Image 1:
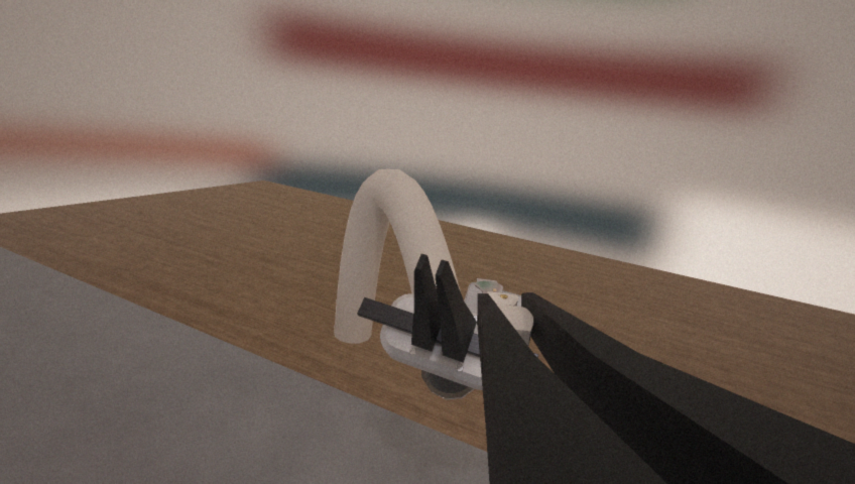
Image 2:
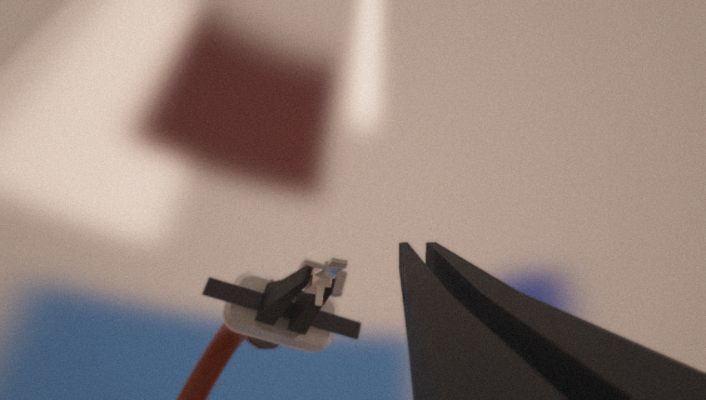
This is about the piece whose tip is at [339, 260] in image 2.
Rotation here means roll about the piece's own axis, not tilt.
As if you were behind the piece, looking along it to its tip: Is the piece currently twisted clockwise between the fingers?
Yes
